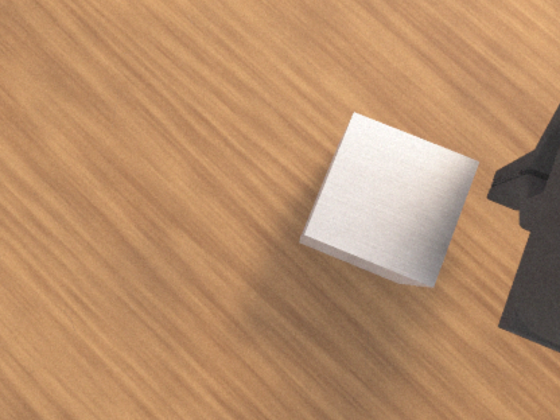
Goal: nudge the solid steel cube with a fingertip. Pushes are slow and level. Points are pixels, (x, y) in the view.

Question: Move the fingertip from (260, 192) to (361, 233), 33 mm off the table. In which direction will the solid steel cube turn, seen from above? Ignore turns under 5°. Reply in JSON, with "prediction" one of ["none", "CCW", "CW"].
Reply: {"prediction": "CCW"}
